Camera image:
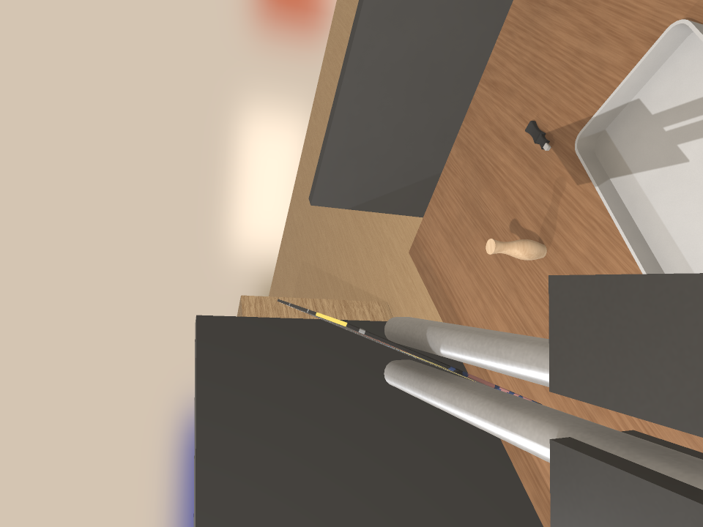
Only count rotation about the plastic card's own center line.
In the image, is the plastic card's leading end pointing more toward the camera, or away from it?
Away
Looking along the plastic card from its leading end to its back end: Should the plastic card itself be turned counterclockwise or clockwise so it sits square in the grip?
Clockwise
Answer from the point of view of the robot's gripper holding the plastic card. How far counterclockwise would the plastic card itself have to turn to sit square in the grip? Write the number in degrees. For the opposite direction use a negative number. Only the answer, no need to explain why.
+22.5
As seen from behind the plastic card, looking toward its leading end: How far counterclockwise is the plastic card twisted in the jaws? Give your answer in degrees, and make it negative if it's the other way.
-22.5
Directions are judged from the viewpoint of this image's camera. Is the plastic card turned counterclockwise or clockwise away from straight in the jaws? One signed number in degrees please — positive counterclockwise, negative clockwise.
-22.5
